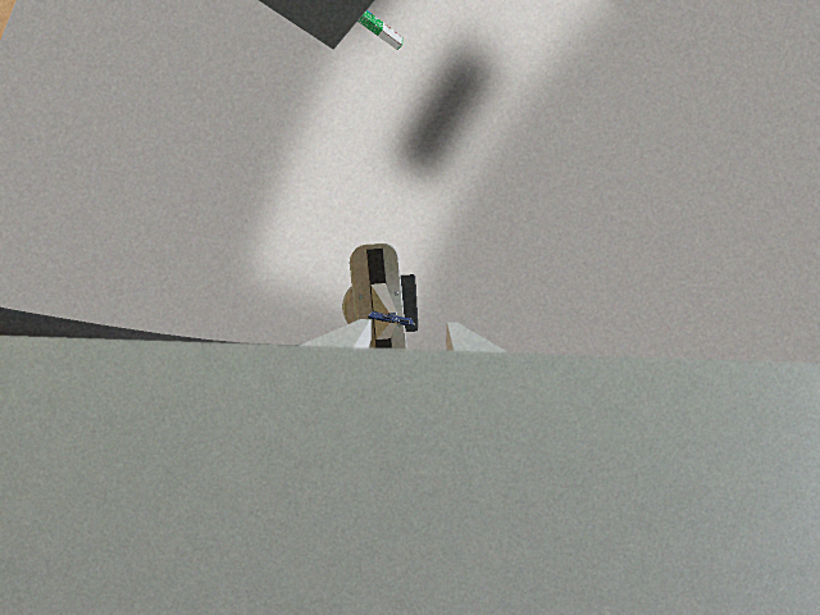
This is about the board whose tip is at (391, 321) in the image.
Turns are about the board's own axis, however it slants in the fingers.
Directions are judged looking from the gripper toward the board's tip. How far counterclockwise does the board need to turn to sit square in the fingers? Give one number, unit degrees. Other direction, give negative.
-16
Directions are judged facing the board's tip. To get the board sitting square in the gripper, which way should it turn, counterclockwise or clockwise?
Counterclockwise
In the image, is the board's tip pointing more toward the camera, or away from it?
Toward
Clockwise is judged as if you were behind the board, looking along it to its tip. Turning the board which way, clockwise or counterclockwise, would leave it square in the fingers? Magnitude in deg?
16° clockwise
